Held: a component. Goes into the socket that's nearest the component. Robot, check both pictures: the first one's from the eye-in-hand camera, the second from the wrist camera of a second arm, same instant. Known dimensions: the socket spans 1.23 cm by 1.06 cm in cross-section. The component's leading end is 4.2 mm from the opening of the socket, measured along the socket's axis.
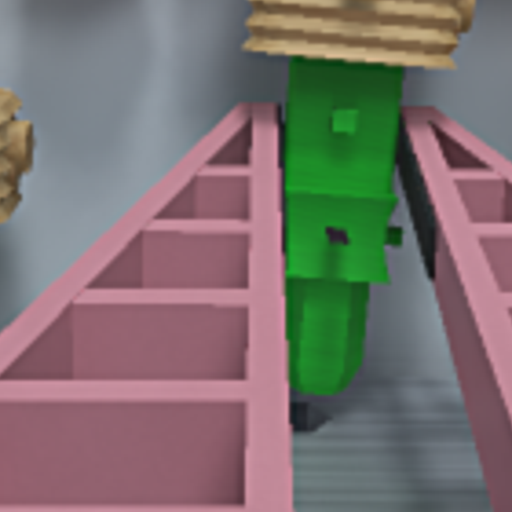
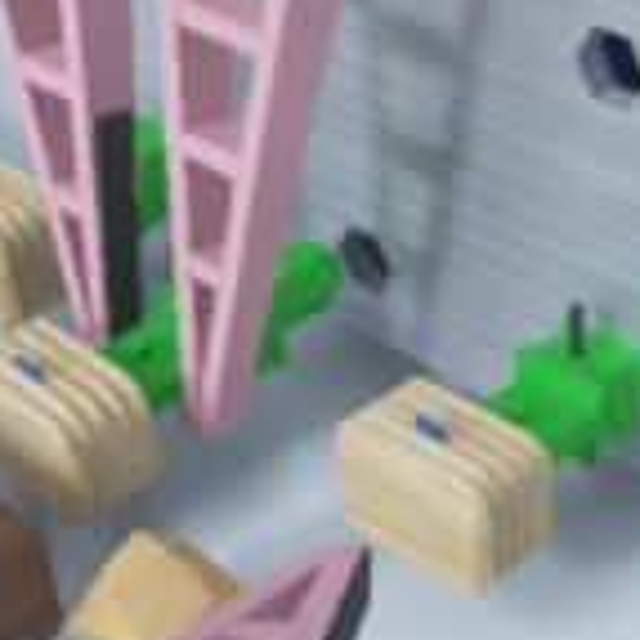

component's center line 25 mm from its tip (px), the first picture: [334, 198]
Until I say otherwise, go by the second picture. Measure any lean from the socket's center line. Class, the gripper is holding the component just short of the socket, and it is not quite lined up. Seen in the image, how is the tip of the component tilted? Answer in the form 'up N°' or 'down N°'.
up 2°
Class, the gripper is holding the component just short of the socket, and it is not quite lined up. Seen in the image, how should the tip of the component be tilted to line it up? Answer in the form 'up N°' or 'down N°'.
down 2°
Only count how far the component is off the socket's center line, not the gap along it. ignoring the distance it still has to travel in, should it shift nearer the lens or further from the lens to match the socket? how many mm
nearer the lens, 3.1 mm
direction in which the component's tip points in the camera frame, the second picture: [0.65, -0.53, 0.55]
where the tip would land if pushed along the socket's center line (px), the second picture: [347, 253]
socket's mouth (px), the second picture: [364, 260]
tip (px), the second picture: [328, 263]
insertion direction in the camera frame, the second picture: [0.59, -0.49, 0.65]
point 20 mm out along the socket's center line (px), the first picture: [290, 270]
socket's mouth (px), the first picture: [286, 417]
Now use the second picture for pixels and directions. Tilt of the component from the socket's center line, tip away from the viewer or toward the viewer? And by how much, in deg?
7° toward
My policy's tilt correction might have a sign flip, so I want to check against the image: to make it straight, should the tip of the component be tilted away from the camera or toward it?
The tip should be tilted away from the camera.
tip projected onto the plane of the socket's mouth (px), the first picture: [315, 416]
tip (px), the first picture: [316, 386]
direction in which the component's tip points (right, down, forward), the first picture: [-0.10, 0.99, 0.05]
